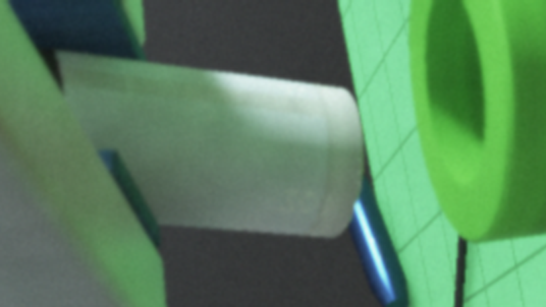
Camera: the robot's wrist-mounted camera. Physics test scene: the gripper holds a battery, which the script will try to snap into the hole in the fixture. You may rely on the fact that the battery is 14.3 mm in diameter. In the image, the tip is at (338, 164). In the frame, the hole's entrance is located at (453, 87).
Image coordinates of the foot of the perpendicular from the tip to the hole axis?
(416, 90)
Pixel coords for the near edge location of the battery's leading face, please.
(366, 164)
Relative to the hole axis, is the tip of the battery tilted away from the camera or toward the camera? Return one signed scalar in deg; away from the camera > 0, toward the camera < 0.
8
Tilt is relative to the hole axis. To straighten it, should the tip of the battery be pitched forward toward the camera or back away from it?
The tip should be pitched forward toward the camera.
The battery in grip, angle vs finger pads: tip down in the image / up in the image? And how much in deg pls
0 deg
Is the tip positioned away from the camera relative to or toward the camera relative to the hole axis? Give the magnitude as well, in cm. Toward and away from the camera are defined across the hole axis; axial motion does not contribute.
Away, 3.01 cm
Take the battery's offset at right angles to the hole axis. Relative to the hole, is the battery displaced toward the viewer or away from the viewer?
Away from the viewer
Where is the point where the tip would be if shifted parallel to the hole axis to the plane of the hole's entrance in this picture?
(368, 161)
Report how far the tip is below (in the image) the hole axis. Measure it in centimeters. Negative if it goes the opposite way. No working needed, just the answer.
0.55
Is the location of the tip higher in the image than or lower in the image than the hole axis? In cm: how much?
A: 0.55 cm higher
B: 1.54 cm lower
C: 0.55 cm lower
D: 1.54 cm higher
C
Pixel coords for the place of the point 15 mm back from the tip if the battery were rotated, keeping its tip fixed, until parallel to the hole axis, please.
(186, 180)
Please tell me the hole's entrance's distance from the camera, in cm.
11.3 cm
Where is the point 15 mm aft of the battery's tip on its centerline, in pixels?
(188, 148)
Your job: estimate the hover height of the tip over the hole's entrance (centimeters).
0.30 cm
